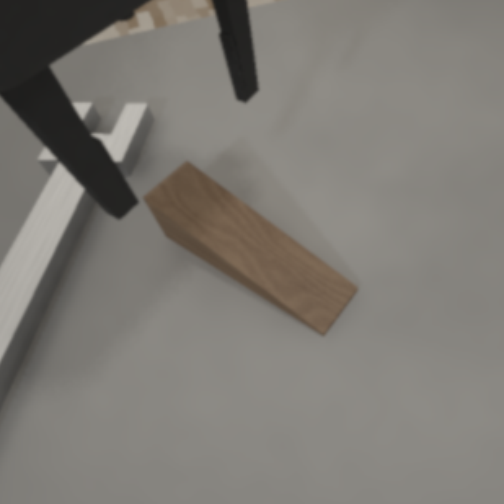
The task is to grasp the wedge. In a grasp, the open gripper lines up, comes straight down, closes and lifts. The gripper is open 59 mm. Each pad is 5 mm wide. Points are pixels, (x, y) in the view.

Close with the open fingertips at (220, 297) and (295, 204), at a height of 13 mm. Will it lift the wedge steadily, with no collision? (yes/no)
yes
